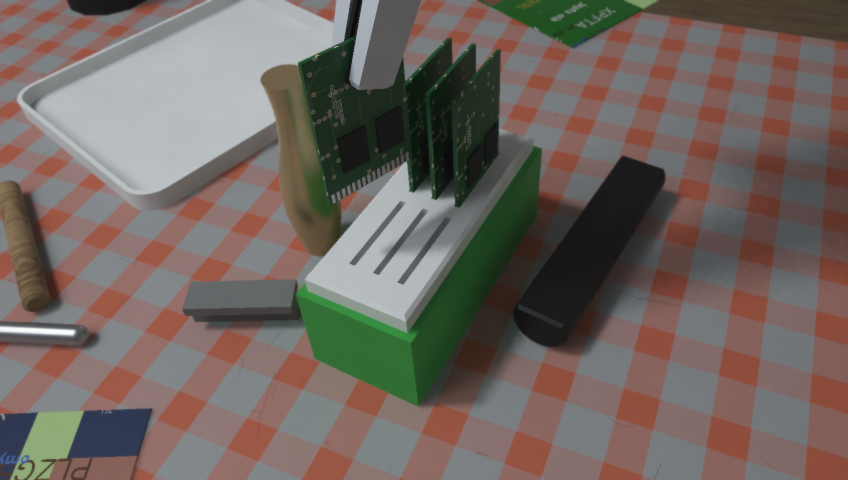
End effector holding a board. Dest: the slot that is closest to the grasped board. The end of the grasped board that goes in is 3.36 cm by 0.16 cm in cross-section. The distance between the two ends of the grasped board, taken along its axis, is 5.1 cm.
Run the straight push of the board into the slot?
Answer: No. Twist the board 21° counterclockwise, as seen from its tail end. Then slide it straight in.
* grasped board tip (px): x=371, y=180
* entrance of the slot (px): x=378, y=231
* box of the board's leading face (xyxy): [327, 156, 412, 206]
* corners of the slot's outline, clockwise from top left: x=400, y=200, x=405, y=202, x=354, y=265, x=349, y=263
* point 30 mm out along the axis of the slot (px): x=369, y=166
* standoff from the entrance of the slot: 24 mm
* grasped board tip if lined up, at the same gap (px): x=371, y=180
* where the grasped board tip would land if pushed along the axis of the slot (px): x=378, y=231
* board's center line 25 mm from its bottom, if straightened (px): x=362, y=118
